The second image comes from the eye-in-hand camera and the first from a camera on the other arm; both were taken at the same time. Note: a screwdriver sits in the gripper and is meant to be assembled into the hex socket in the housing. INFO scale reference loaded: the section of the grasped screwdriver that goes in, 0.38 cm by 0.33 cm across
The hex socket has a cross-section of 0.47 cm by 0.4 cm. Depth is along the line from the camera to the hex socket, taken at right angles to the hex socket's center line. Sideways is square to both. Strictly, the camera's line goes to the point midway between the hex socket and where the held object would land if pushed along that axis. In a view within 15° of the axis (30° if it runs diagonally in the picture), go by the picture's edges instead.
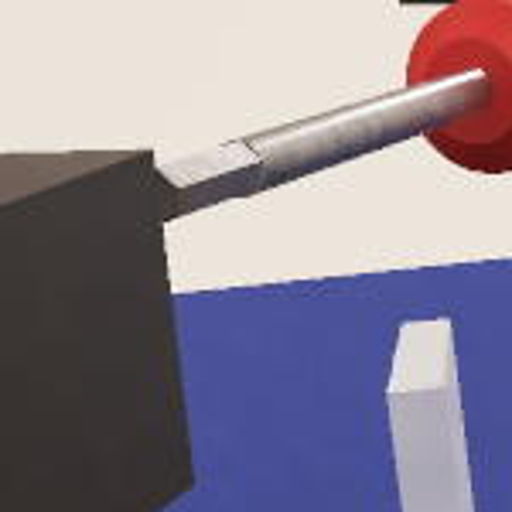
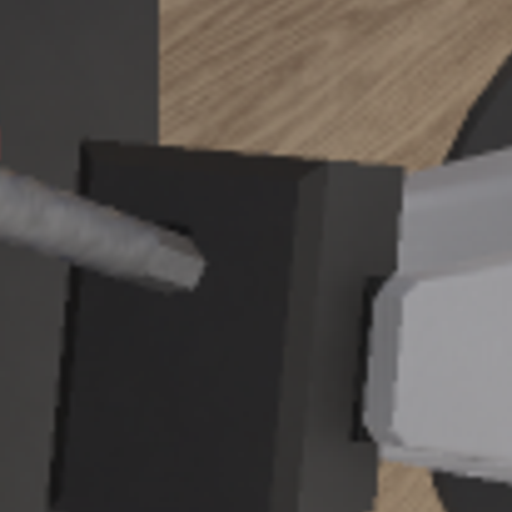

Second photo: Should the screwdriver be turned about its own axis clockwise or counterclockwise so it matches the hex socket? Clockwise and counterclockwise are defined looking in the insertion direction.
clockwise

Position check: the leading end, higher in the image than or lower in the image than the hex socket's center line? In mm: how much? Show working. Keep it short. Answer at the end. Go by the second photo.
Leading end at [178, 266], hex socket at [170, 252]
Gap along the axis ≈ 14.1 mm
Pushed straight in, it lands at [241, 263]
Its miss has a component of 13.2 px toward the bottom of the picture
Scale that way ≈ 14.39 px/mm
Offset = 13.2 / 14.39 = 0.9 mm
Answer: lower, 0.9 mm

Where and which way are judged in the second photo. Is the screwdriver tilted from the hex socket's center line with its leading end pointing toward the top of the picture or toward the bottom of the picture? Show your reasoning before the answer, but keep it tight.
Leading end at [178, 266]
20 mm back along its center line: [75, 230]
If it were straight, that would be at [72, 270]
The difference has a component of 40.2 px toward the top of the picture
At about 17.11 px/mm, that's 40.2 / 17.11 = 2.3 mm
Its rear end leans asin(2.3 / 20) = 7° that way, so its leading end points toward the bottom of the picture
Answer: down

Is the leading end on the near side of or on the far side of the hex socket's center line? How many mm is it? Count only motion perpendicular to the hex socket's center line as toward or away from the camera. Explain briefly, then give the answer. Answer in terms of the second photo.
The second photo: leading end at [178, 266], hex socket at [170, 252]
The first photo: leading end at [156, 196], hex socket at [64, 337]
Let g be the gap along the axis, d the offset away from the second photo's camera, and s the offset downward in the second photo
s ≈ 0.9 mm
In the second photo it looks -0.5 mm out along the axis: 0.32 g + 0.95 d - 0.01 s = -0.5
In the first photo it looks 8.9 mm out along the axis: 0.51 g - 0.45 d - 0.73 s = 8.9
Solving: g = 14.1 mm, d = -5.3 mm
Answer: near side, 5.3 mm

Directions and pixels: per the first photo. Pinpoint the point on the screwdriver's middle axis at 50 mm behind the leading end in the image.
[476, 90]

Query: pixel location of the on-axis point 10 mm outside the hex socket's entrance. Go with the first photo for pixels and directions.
[142, 296]

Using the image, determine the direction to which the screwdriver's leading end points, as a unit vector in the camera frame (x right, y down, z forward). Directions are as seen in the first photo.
[-0.30, 0.27, -0.91]

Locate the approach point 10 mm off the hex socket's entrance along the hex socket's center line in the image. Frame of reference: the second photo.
[123, 254]

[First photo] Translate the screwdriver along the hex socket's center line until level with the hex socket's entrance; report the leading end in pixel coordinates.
[46, 242]

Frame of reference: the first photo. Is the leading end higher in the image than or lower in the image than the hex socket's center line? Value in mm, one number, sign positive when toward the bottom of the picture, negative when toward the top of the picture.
-5.0

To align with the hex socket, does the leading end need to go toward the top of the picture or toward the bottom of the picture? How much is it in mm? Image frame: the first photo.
down, 5.0 mm
